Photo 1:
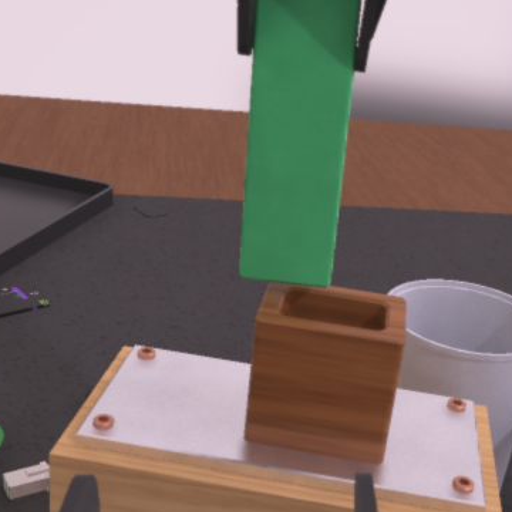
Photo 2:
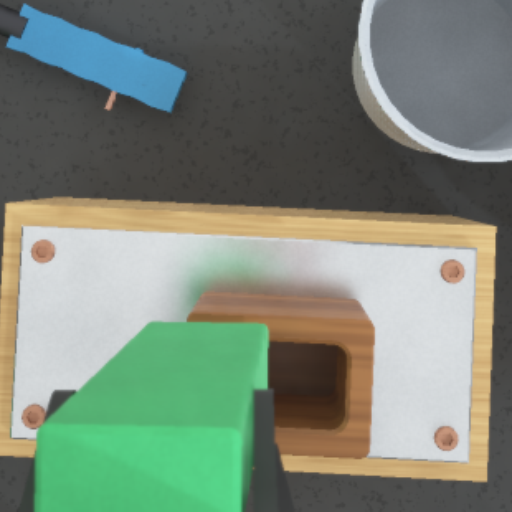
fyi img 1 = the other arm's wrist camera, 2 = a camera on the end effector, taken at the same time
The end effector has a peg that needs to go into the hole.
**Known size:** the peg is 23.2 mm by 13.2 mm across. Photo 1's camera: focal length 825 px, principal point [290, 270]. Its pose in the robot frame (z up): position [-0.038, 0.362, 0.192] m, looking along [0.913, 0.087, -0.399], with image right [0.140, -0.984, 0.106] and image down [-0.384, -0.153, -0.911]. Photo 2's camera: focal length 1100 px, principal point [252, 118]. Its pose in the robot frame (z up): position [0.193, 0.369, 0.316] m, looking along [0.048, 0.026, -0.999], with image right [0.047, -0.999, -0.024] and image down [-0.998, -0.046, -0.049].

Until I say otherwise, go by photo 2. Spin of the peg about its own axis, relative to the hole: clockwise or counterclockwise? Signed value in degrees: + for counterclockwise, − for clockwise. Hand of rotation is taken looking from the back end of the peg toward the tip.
2
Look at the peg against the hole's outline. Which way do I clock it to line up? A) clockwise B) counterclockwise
A
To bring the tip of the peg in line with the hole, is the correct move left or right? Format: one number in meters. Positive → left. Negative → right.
-0.0135
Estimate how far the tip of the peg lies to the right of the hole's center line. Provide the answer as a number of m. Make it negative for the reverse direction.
-0.0135
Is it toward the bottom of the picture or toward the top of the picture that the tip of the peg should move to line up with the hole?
Down
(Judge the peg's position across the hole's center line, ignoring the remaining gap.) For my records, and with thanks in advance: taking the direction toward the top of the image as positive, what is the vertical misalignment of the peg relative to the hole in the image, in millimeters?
+6.1 mm
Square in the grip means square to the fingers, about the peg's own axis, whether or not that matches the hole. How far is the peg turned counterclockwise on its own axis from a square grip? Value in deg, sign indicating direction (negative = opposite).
-1
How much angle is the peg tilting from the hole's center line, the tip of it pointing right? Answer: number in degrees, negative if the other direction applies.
1
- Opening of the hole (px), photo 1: [334, 307]
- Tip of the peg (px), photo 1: [286, 274]
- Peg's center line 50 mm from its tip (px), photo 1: [303, 80]
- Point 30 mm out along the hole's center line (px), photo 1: [350, 196]
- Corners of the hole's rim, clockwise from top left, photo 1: [287, 286], [387, 302], [385, 330], [278, 313]
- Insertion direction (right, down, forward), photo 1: [-0.11, 0.91, 0.40]
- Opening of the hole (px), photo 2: [277, 385]
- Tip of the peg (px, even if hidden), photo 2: [206, 356]
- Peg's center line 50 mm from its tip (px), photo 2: [175, 415]
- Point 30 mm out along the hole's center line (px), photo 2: [277, 420]
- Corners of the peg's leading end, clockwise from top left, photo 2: [151, 325], [263, 327], [263, 388], [150, 386]
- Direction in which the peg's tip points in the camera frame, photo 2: [0.05, 0.05, 1.00]
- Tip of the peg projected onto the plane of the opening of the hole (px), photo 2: [208, 352]
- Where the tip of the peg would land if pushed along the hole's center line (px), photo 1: [284, 290]
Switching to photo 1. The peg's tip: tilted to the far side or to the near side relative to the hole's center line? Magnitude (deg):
0°
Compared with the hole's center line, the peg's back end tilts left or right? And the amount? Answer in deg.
Left, 1°
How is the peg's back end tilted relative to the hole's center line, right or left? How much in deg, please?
Left, 1°
